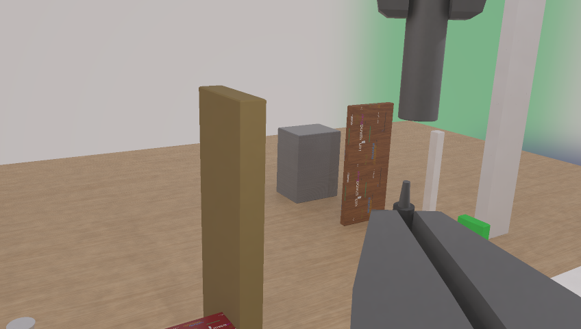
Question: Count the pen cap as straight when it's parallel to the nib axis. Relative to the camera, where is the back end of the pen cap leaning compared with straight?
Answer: Away from the camera
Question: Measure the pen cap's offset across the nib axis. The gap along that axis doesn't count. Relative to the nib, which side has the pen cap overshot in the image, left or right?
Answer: Right
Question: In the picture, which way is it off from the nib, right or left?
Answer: right
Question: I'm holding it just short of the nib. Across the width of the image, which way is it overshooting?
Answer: To the right.
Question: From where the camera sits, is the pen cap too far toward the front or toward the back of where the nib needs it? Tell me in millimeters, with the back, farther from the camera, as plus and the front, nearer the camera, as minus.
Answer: -3 mm
